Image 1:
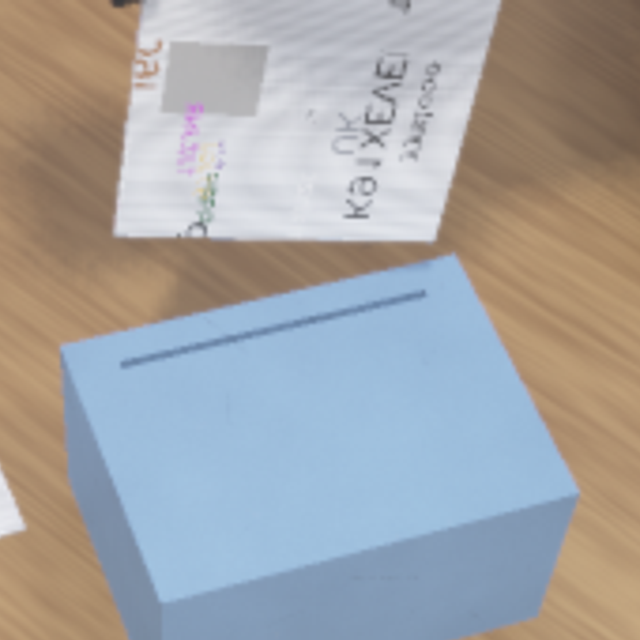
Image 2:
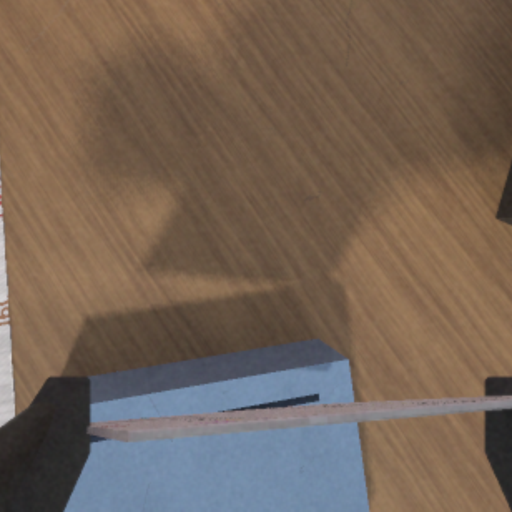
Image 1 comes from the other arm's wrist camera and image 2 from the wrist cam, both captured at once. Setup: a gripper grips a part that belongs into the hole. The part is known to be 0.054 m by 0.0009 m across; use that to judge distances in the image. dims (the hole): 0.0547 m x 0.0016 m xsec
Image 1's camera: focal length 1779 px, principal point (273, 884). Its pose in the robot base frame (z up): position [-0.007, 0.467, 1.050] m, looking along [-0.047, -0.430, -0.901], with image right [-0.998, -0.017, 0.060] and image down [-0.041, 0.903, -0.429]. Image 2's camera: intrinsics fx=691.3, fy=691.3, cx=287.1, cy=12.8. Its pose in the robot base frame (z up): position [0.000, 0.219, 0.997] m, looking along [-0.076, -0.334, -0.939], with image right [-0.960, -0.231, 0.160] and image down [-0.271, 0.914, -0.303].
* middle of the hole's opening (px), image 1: (276, 328)
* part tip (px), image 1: (277, 238)
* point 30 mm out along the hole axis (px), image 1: (288, 189)
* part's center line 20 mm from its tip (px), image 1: (301, 120)
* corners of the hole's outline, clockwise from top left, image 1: (123, 360), (420, 290), (423, 297), (126, 367)
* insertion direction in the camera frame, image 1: [-0.06, 0.43, 0.90]
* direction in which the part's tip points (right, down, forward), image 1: [-0.18, 0.62, 0.76]
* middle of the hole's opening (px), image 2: (201, 418)
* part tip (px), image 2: (205, 415)
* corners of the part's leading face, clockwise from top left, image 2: (75, 423), (322, 404), (322, 408), (75, 428)
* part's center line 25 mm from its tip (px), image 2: (238, 415)
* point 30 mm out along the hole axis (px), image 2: (208, 459)
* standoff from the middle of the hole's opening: 0.0160 m
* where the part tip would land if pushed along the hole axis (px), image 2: (202, 398)
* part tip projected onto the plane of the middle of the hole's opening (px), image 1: (271, 310)
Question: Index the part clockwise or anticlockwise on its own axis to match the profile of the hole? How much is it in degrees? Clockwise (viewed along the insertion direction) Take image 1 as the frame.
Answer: 6° anticlockwise
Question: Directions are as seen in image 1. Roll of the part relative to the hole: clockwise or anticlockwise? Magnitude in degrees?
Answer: 6° clockwise
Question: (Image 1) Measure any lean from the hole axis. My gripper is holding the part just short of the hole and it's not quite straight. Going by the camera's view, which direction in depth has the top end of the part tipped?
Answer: Away from the camera
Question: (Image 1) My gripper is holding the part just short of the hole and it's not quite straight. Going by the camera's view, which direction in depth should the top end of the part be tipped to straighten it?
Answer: Toward the camera
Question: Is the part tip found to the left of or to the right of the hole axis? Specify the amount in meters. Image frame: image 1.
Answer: 0.0010 m left
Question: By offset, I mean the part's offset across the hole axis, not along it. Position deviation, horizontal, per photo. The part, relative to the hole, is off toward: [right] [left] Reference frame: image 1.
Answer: Left
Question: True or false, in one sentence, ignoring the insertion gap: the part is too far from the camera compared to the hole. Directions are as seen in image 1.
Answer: True, it is too far from the camera.
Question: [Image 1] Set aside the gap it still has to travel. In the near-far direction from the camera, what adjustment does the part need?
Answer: Move it nearer the camera.
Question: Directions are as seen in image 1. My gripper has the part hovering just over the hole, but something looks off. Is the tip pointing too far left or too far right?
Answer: Too far left.
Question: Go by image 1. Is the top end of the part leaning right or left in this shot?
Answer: Right.
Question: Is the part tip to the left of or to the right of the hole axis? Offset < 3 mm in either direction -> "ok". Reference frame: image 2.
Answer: ok
